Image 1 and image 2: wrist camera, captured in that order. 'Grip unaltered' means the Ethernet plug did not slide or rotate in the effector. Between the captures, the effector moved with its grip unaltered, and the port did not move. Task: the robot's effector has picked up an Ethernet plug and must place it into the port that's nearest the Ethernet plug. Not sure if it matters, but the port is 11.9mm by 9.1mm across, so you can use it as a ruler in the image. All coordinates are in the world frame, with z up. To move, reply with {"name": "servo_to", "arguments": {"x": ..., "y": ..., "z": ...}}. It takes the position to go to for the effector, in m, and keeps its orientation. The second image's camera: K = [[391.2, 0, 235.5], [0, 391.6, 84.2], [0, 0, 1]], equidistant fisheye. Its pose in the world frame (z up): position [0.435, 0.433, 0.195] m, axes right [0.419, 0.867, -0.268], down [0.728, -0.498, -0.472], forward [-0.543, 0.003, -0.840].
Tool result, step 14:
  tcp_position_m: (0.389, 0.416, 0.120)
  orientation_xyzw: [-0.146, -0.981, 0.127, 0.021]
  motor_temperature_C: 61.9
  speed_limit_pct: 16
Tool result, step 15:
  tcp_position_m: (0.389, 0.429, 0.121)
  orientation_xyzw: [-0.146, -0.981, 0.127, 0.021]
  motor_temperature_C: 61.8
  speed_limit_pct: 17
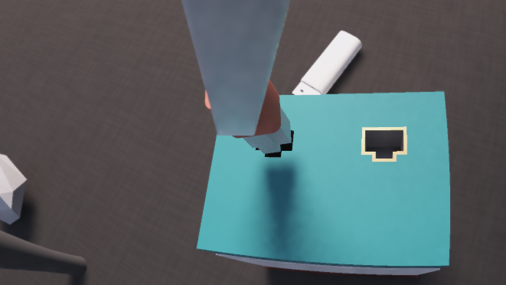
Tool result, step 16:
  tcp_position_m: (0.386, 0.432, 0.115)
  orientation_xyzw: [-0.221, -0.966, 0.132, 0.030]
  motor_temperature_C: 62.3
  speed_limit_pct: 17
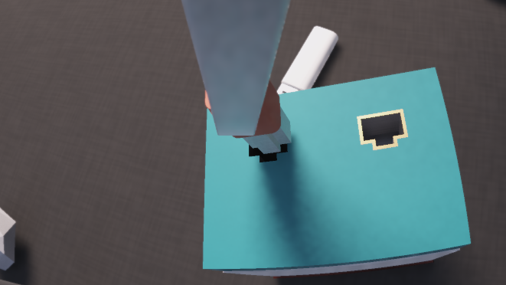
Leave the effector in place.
{"name": "servo_to", "arguments": {"x": 0.386, "y": 0.432, "z": 0.115}}
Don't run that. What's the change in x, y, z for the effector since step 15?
(-0.003, 0.003, -0.006)
